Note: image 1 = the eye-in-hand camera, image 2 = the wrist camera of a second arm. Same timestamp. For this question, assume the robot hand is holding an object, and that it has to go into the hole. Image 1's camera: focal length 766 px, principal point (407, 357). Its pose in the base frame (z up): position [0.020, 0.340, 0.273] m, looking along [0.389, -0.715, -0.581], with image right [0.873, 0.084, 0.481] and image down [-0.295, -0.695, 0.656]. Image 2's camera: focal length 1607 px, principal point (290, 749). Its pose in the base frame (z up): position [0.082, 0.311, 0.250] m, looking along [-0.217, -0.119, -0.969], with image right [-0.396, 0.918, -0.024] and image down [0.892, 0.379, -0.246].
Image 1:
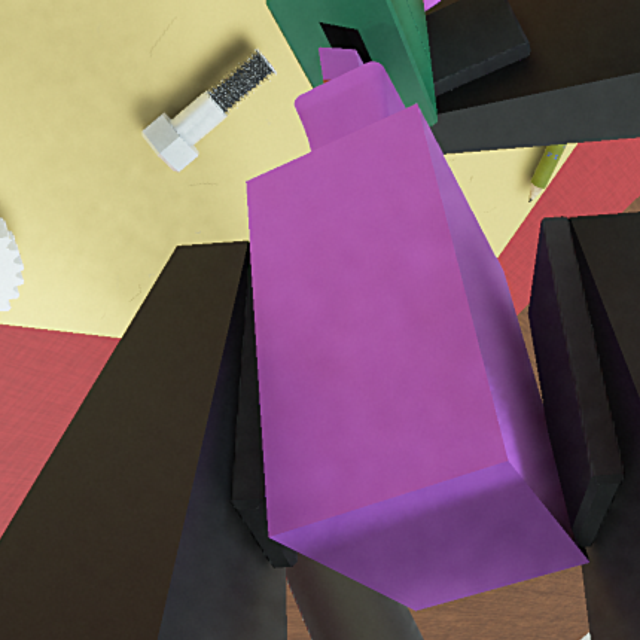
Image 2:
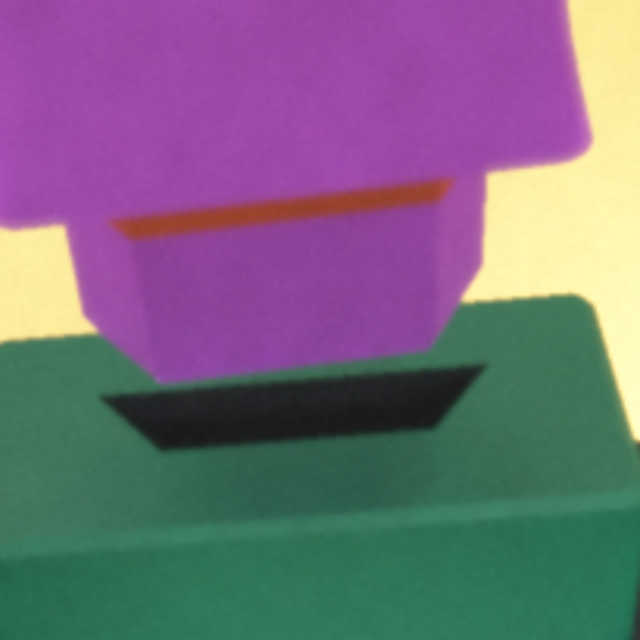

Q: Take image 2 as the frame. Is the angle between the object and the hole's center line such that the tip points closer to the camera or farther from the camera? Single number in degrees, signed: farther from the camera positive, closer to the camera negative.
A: 6
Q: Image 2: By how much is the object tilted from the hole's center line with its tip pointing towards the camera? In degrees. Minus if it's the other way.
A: -6
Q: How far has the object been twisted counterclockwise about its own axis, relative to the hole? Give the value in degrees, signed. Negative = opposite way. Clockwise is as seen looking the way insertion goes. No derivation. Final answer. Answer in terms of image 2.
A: 4
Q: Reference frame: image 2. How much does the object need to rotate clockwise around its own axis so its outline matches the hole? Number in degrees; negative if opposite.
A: 4
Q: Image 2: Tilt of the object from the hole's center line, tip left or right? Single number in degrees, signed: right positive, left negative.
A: 0
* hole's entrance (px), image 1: (359, 68)
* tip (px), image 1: (360, 86)
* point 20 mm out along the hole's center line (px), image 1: (364, 199)
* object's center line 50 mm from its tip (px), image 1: (441, 497)
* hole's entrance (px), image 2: (295, 409)
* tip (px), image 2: (290, 335)
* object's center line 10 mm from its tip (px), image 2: (270, 64)
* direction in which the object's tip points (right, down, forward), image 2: [0.06, 0.58, 0.81]
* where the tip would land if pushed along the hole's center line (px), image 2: (295, 410)
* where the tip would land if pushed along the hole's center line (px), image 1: (359, 68)
